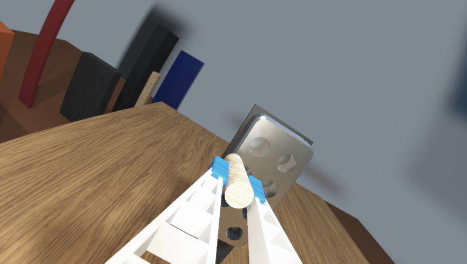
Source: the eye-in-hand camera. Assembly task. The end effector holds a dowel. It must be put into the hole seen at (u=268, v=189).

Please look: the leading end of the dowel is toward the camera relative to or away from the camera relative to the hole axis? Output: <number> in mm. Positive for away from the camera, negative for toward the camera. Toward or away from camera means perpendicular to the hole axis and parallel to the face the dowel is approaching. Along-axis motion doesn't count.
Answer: -29.1

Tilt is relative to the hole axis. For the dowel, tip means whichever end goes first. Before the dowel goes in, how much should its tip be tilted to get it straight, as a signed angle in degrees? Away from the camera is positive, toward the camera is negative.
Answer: -4°

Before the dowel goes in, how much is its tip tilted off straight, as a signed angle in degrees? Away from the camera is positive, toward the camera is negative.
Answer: +4°

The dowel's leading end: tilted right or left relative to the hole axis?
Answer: Left

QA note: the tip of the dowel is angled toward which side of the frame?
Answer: Left
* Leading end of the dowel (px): [232, 162]
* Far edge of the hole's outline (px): [269, 197]
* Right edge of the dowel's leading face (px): [241, 160]
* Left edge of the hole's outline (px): [259, 191]
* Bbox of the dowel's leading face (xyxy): [223, 153, 241, 171]
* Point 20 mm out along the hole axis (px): [272, 202]
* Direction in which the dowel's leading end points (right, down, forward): [-0.07, -0.10, 0.99]
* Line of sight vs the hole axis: 27 degrees
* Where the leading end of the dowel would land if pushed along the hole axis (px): [233, 157]
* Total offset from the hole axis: 36.0 mm
